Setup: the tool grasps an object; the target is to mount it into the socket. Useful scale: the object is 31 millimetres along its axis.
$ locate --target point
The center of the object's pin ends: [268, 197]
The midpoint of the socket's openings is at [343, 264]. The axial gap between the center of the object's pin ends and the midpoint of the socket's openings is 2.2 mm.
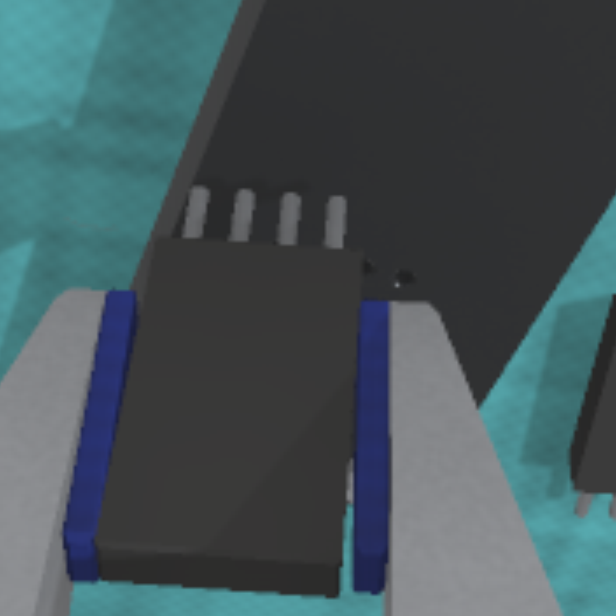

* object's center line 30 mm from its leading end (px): [219, 561]
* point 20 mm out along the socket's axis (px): [337, 476]
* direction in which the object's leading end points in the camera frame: [0.06, -0.64, 0.77]
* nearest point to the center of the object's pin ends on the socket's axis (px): [342, 285]
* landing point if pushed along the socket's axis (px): [270, 176]

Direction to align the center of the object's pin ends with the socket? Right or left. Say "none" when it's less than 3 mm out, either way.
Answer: right

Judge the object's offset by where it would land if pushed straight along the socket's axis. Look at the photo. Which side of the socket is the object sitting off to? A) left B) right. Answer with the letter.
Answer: A

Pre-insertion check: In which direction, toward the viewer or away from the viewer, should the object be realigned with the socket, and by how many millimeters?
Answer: Away from the viewer, 9.5 mm

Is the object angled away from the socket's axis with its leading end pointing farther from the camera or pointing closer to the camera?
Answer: closer

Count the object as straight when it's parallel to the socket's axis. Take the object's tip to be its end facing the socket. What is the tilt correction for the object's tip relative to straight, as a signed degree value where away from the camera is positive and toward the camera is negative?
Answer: +3°

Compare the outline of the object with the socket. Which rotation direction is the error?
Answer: Counterclockwise

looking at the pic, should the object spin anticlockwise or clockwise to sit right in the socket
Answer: clockwise
